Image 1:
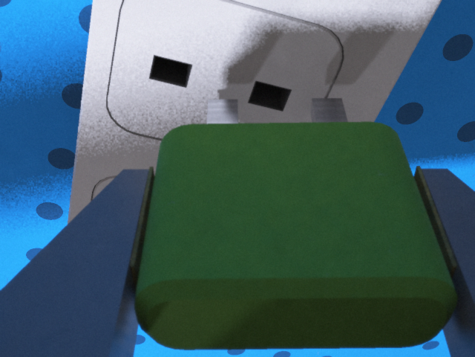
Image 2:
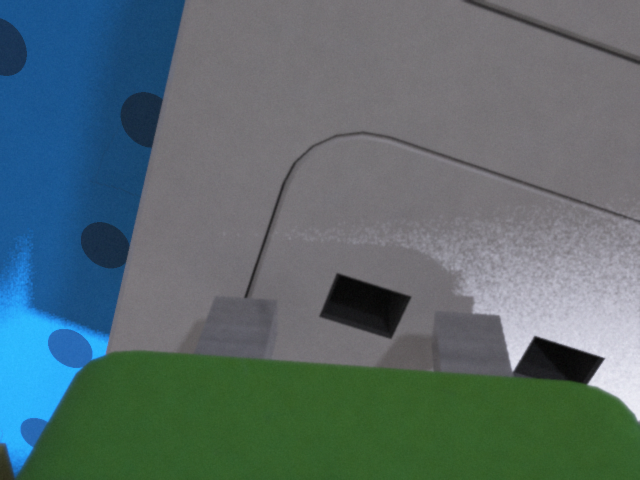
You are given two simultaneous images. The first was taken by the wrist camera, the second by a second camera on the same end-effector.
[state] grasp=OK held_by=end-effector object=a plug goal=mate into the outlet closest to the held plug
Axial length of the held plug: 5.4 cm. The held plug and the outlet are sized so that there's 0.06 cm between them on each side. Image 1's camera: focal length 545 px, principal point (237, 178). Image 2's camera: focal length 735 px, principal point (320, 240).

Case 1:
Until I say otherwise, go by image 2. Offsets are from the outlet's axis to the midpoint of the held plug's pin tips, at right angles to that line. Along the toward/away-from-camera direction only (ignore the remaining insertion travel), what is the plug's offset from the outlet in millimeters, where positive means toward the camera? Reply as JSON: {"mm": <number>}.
{"mm": 5.0}

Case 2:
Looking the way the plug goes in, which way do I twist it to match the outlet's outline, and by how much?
Clockwise, 17°

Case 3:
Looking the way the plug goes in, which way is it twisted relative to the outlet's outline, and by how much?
Counterclockwise, 17°

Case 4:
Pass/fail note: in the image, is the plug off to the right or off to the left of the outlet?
Off to the left
